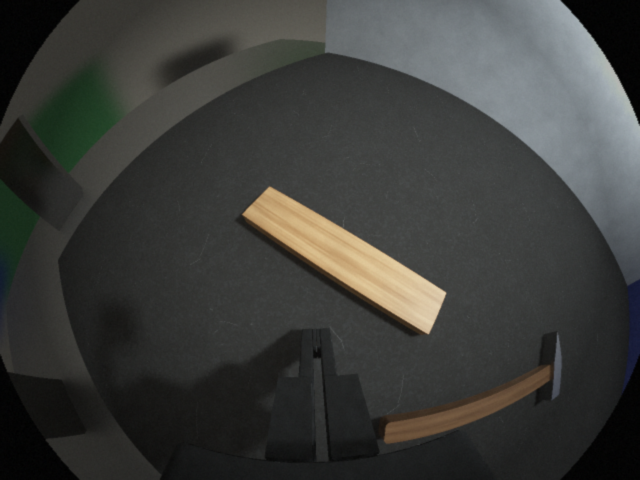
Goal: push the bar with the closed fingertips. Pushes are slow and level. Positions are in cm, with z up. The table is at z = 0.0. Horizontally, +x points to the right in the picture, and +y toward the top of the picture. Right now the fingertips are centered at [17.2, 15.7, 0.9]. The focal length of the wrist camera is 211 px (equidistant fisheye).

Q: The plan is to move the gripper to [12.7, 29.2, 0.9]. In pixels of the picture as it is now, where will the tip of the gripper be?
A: [274, 197]

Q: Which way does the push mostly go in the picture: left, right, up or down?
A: up

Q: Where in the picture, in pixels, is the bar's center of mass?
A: [341, 256]

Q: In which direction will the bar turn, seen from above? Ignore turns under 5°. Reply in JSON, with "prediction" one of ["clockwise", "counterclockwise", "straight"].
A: {"prediction": "clockwise"}
